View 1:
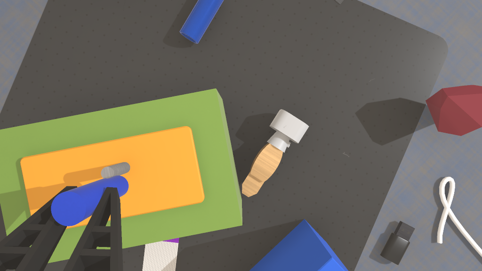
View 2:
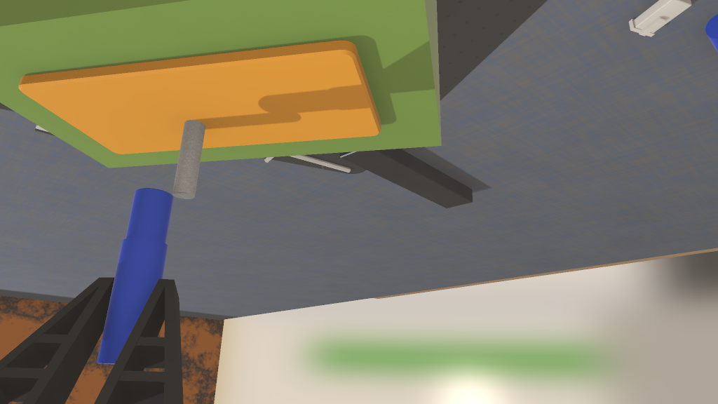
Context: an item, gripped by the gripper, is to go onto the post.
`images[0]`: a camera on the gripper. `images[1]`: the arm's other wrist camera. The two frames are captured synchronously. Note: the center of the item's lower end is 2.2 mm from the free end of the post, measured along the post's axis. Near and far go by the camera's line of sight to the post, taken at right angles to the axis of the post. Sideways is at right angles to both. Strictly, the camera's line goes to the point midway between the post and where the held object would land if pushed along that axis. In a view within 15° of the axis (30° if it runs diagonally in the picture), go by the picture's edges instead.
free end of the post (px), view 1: (107, 173)
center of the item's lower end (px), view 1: (118, 185)
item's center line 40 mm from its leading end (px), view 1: (81, 202)
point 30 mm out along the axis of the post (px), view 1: (79, 182)
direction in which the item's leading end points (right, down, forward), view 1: [-0.01, -0.01, 1.00]
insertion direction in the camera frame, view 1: [-0.01, -0.01, 1.00]
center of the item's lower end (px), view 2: (154, 194)
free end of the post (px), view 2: (183, 195)
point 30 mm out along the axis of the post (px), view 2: (168, 288)
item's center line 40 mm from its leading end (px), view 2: (130, 327)
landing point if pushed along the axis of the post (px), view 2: (155, 187)
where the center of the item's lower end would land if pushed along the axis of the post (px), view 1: (119, 185)
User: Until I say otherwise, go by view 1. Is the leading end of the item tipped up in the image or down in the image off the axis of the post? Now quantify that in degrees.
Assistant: 0.0°
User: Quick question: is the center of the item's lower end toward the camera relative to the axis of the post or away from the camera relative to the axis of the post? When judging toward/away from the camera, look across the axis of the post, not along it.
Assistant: toward
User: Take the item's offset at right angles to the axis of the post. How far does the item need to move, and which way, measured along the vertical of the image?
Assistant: 8.3 mm toward the top
